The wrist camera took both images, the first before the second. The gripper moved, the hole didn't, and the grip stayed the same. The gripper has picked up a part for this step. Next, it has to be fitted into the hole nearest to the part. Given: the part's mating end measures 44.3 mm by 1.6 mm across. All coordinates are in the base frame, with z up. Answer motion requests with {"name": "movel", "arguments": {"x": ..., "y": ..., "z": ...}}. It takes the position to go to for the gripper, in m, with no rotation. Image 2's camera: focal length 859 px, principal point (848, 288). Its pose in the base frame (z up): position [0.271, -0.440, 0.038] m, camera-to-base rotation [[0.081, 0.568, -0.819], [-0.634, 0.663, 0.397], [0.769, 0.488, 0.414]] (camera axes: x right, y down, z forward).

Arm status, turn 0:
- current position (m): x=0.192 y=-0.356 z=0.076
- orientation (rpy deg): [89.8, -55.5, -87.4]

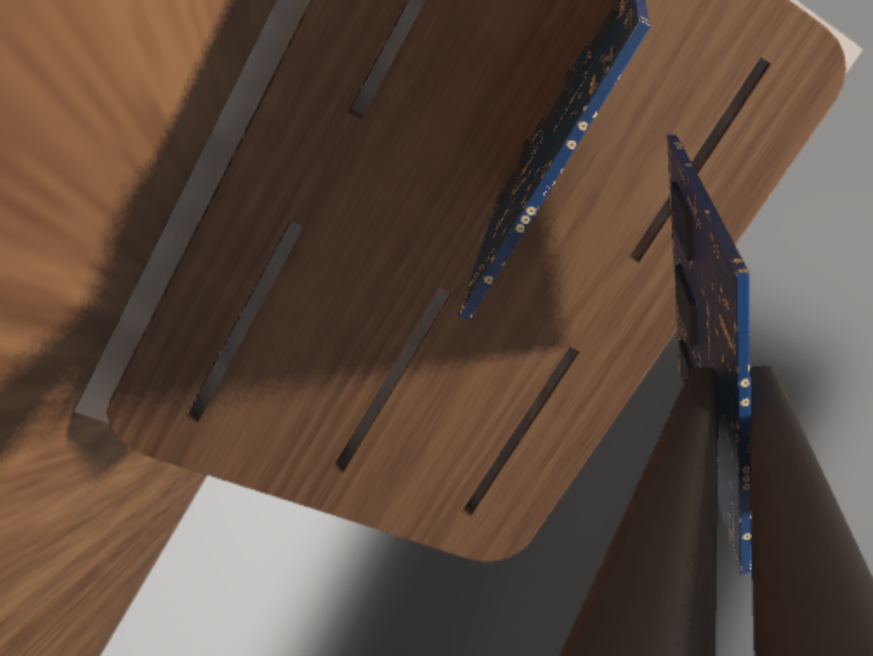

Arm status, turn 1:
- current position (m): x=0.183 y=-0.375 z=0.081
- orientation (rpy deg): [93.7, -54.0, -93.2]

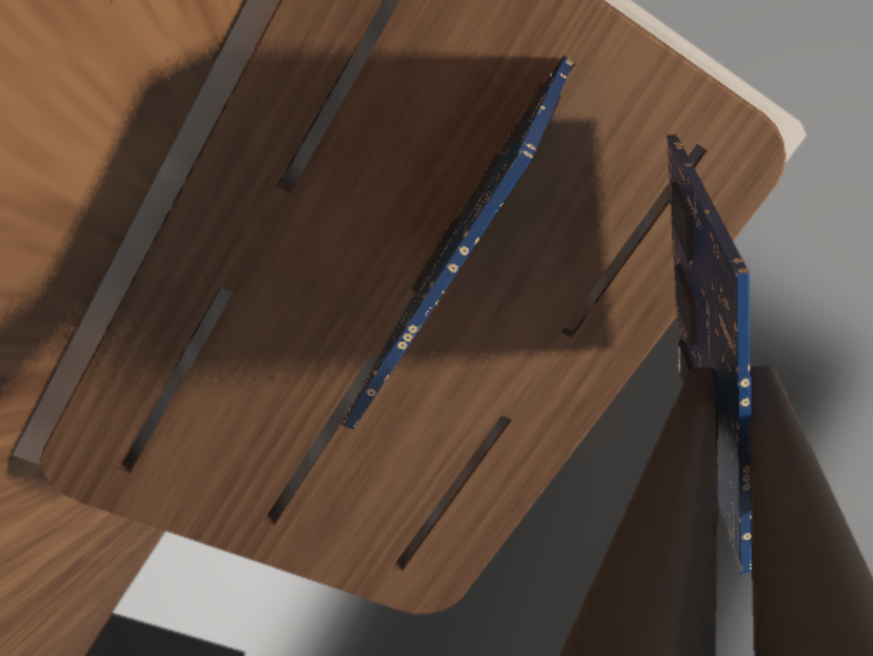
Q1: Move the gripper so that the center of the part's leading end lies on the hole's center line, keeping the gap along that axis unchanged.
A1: {"name": "movel", "arguments": {"x": 0.184, "y": -0.370, "z": 0.075}}

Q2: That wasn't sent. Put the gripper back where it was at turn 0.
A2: {"name": "movel", "arguments": {"x": 0.192, "y": -0.356, "z": 0.076}}
